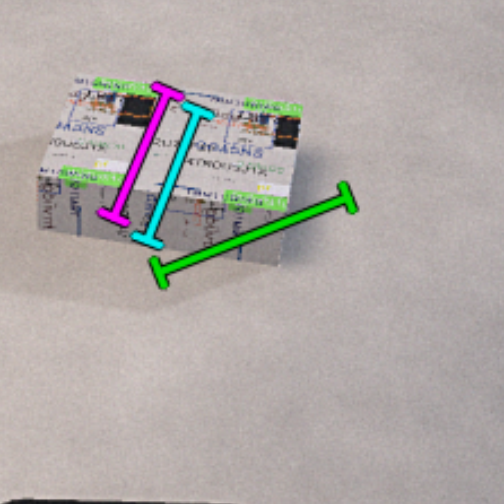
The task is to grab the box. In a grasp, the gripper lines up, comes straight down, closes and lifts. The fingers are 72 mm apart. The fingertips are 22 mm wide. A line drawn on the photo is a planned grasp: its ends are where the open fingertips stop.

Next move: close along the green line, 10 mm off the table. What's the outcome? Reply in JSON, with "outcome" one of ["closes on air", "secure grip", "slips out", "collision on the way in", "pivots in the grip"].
{"outcome": "slips out"}
